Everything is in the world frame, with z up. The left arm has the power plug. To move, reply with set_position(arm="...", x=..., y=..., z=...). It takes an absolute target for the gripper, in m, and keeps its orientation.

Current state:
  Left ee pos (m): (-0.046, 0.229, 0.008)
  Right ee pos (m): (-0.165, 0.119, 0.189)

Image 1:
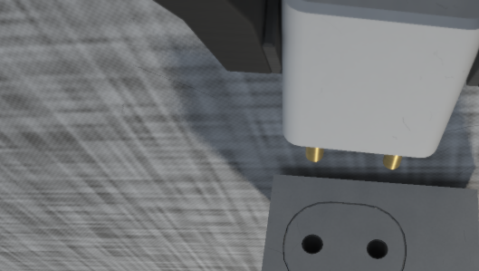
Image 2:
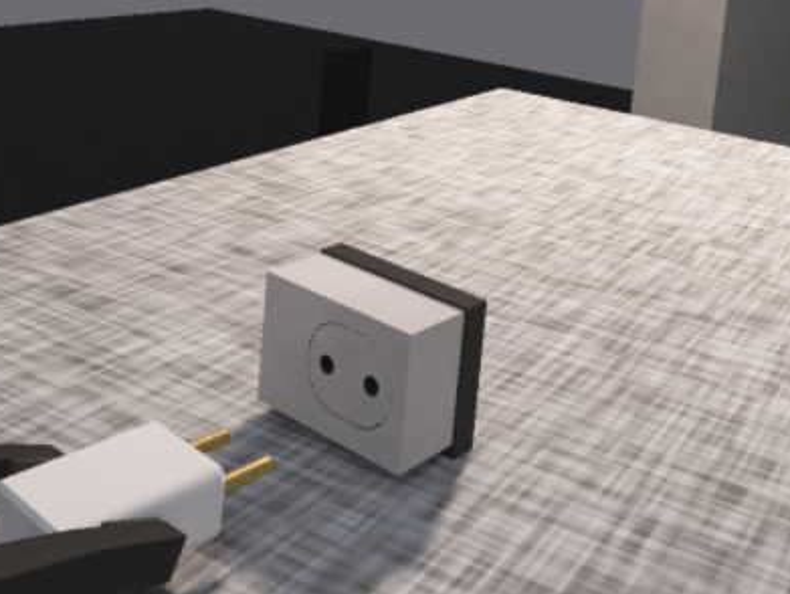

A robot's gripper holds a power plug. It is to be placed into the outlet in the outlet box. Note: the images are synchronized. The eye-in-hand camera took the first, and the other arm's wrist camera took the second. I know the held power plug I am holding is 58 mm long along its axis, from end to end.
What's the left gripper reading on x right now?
-0.046
